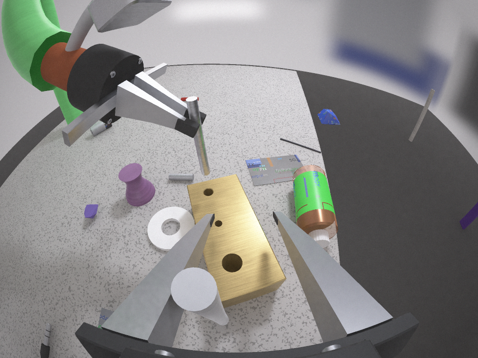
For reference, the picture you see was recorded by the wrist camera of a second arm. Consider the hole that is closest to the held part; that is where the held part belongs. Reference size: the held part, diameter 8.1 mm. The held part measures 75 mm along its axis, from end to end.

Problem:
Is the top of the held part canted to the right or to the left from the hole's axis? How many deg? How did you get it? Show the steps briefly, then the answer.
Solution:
Lower end at (205, 172)
50 mm back along its center line: (196, 128)
If it were straight, that would be at (199, 126)
The difference has a component of 3.3 px to the left
At about 1.29 px/mm, that's 3.3 / 1.29 = 2.6 mm
Its top leans asin(2.6 / 50) = 3° that way, so its lower end points to the right
Final answer: left, 3 degrees

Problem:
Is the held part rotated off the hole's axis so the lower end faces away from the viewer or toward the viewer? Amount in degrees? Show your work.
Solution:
Lower end at (205, 172)
50 mm back along its center line: (196, 128)
If it were straight, that would be at (199, 126)
The difference has a component of 1.6 px toward the viewer
At about 0.64 px/mm, that's 1.6 / 0.64 = 2.5 mm
Its top leans asin(2.5 / 50) = 3° that way, so its lower end points away from the viewer
Final answer: away, 3 degrees
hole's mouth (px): (208, 191)
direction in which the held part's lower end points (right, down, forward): [0.02, 0.66, 0.75]
